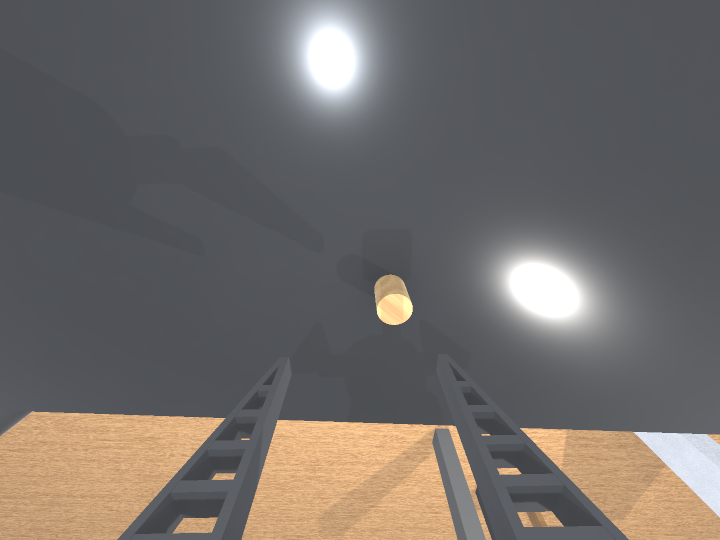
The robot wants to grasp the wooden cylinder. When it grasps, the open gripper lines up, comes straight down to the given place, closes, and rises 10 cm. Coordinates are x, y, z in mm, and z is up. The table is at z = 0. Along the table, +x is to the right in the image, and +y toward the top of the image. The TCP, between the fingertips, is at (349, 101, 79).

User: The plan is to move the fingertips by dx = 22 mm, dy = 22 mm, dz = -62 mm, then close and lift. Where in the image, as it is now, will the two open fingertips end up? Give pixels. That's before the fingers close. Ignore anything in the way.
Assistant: (338, 280) and (448, 278)

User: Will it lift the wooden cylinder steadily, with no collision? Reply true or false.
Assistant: false
